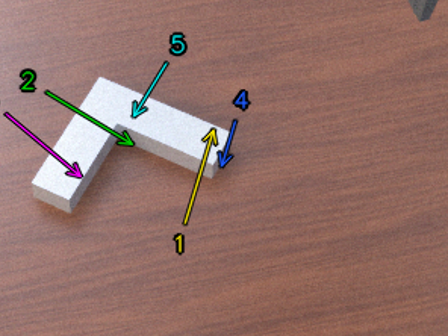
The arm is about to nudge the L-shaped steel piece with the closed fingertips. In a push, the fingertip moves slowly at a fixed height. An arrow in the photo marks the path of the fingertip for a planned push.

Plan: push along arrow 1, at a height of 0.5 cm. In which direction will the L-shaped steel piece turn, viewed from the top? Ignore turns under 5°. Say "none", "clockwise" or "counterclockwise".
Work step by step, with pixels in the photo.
The push goes from (185, 223) to (213, 130).
In the photo, it goes mostly up.
The center of mass is at (123, 140).
The push's line passes right of the center of mass.
Pushing up, right of the center of mass, turns it counterclockwise.
Answer: counterclockwise
